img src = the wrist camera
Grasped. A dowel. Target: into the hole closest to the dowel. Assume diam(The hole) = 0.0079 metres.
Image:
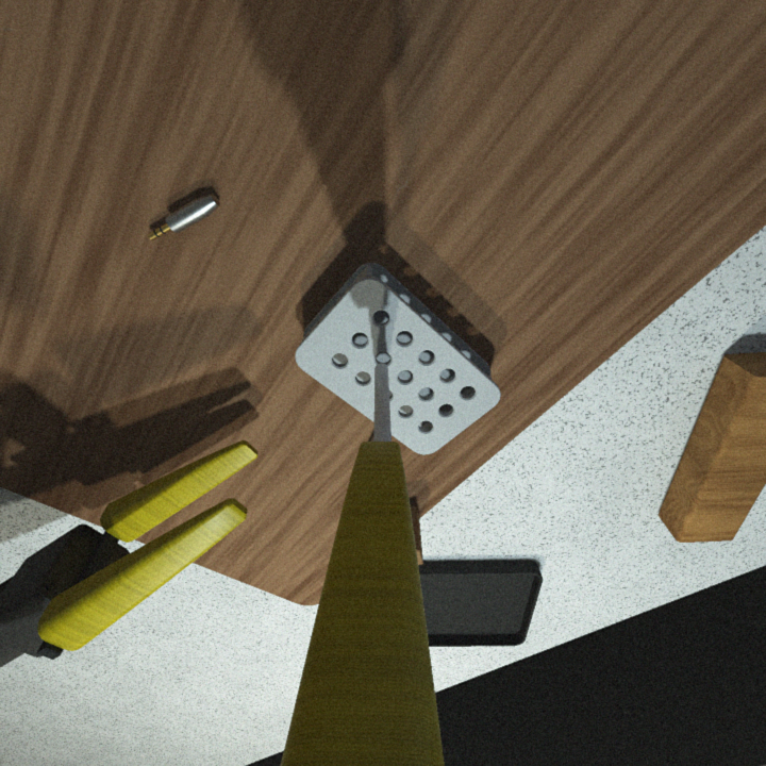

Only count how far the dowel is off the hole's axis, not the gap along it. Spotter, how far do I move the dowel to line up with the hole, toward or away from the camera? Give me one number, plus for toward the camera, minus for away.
+1.8 mm
